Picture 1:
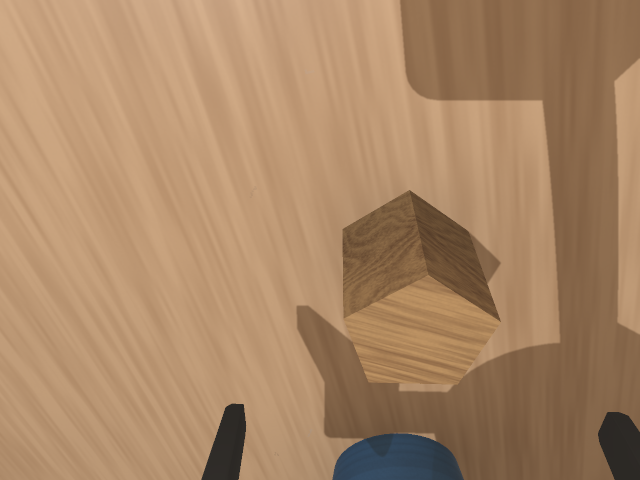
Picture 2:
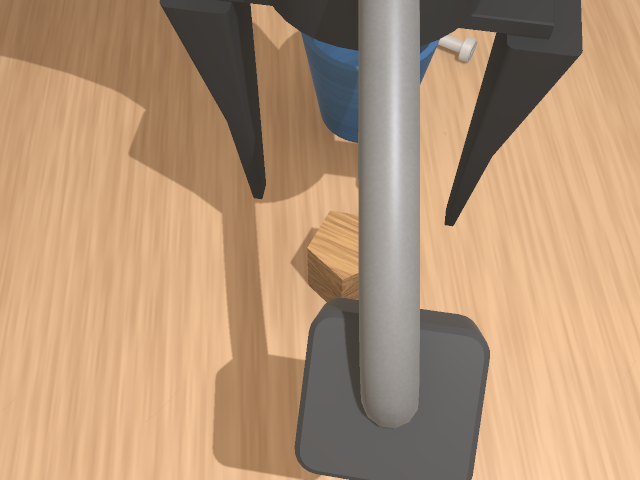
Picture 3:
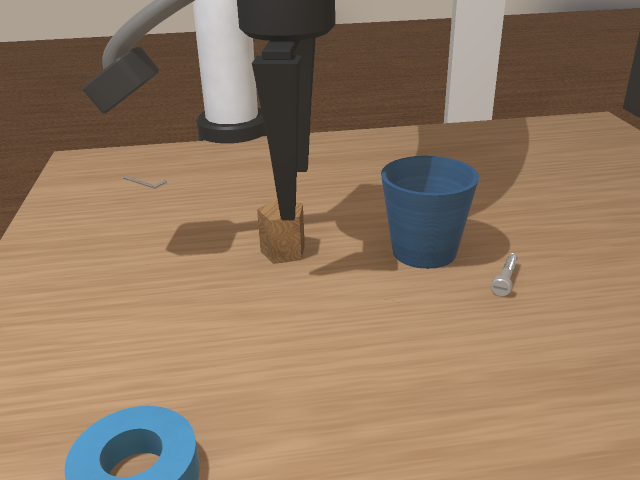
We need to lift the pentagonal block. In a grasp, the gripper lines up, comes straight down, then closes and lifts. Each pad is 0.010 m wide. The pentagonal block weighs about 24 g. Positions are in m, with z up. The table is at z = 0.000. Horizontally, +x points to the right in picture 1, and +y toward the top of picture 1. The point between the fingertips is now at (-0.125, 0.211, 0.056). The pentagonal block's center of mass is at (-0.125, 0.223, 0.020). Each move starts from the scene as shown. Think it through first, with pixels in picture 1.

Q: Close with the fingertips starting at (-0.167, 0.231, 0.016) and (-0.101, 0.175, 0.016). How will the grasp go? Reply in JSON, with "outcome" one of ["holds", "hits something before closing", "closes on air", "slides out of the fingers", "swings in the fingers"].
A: Open fingertips: (264, 255) and (468, 393)
Their height above the table: 0.016 m
Way in: clear.
The fingers overlap it by 0.024 m from their tips.
They meet a corner or a slope.
That's too steep for friction to hold.
Answer: {"outcome": "slides out of the fingers"}

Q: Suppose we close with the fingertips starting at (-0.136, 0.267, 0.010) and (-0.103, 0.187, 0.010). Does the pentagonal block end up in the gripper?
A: Open fingertips: (380, 128) and (464, 354)
Their height above the table: 0.010 m
Way in: clear.
The fingers overlap it by 0.031 m from their tips.
Width at the pads: 0.038 m
Once gripped, the pads press on it head-on.
Weight: about 24 g
Center of mass: (410, 287), 0.007 m horizontally from the middle of where it's gripped
The pads can hold that.
Answer: Yes
